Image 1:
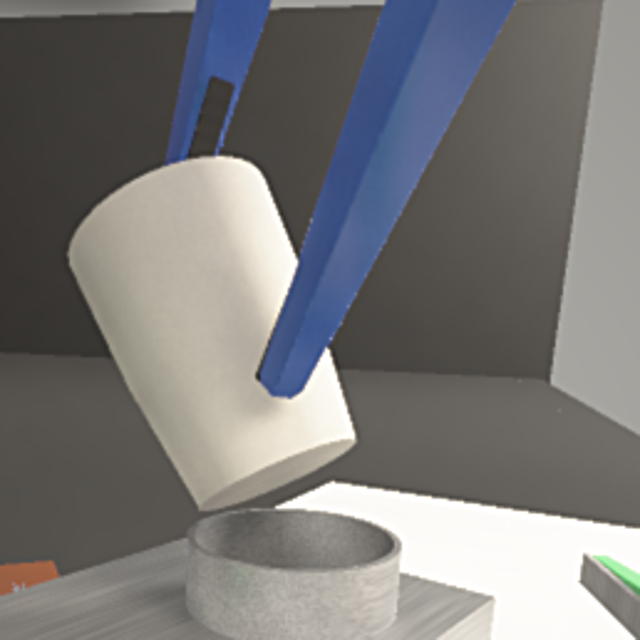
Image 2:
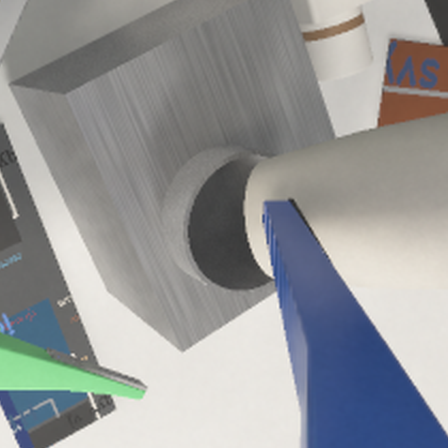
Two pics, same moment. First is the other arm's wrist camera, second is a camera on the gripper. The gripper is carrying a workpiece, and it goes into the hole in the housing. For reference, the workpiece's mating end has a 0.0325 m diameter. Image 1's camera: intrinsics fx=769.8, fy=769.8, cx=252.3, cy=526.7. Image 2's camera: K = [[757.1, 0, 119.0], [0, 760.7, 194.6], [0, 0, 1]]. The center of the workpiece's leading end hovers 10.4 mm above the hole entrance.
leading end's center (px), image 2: [274, 218]
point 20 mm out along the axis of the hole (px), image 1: [300, 414]
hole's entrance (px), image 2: [249, 224]
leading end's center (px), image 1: [277, 475]
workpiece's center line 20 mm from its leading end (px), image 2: [361, 210]

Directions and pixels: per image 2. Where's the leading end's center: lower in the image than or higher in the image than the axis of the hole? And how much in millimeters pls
3 mm higher
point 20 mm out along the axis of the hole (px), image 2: [299, 243]
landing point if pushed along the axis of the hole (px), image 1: [275, 538]
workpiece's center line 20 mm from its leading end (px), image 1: [228, 363]
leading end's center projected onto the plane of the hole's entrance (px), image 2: [250, 209]

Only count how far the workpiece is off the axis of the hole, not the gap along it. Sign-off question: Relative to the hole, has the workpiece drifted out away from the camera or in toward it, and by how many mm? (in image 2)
In toward the camera, 1 mm

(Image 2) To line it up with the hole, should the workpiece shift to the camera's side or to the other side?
the other side

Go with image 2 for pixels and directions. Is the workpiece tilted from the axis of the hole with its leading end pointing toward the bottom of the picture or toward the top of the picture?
down
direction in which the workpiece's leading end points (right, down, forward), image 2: [-0.78, 0.11, 0.62]
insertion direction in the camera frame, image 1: [-0.03, 0.96, 0.29]

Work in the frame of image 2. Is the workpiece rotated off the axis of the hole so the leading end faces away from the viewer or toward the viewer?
toward
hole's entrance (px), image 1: [294, 536]

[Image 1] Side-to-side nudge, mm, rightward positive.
3 mm

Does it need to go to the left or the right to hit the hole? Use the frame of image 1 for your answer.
right

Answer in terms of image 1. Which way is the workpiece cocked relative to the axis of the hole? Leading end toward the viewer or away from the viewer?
toward

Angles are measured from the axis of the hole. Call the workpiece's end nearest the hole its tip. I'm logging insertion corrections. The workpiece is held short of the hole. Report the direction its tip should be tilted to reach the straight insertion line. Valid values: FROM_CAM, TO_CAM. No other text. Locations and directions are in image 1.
FROM_CAM
